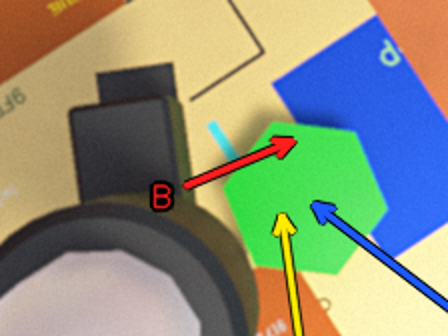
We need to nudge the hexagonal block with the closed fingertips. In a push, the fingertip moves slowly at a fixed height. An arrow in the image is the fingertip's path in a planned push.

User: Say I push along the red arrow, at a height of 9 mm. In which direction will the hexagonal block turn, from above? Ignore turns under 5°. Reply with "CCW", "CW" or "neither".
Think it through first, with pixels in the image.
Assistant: The push goes from [186, 185] to [291, 141].
In the image, it goes mostly right.
The center of mass is at [304, 197].
The push's line passes above the center of mass.
Pushing right, above the center of mass, turns it clockwise.
Answer: CW
